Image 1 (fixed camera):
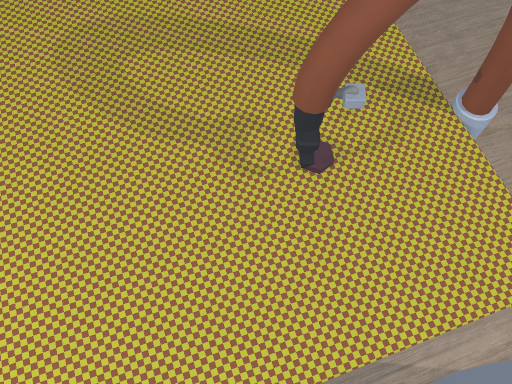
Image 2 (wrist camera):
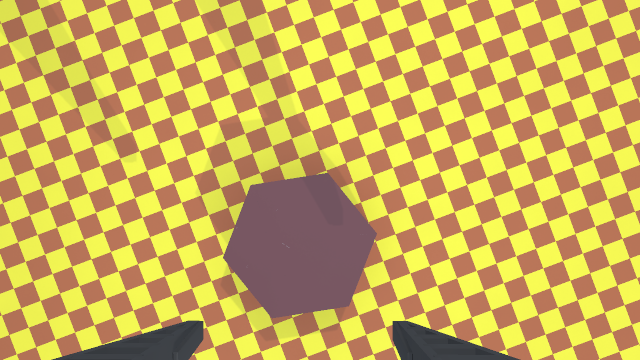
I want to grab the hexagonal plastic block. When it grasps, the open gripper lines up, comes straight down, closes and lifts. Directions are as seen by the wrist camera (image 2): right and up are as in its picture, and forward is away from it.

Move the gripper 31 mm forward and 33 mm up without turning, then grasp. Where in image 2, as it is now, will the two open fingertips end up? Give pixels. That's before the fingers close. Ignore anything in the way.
[222, 241] and [380, 241]

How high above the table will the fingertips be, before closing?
11 mm

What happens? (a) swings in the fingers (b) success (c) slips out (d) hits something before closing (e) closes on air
b

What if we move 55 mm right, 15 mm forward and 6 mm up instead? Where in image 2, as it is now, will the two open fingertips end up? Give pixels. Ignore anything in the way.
[332, 304] and [505, 304]

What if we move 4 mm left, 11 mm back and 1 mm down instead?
[184, 344] and [387, 344]

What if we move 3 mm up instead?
[204, 321] and [392, 321]
